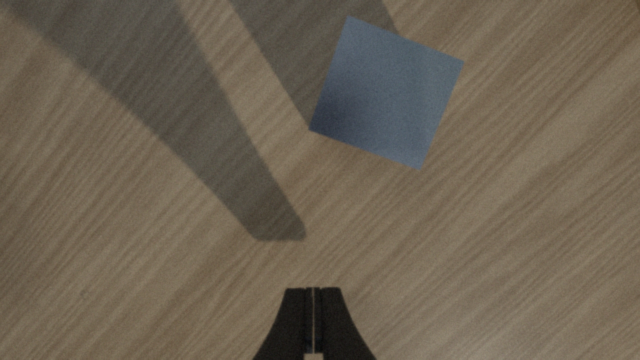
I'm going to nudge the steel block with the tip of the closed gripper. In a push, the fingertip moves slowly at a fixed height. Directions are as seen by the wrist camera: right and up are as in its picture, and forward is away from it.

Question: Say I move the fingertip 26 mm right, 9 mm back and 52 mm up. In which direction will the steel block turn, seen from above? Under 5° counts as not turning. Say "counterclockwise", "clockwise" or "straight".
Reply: counterclockwise

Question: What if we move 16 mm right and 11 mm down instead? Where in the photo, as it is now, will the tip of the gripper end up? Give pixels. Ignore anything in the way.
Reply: [363, 327]
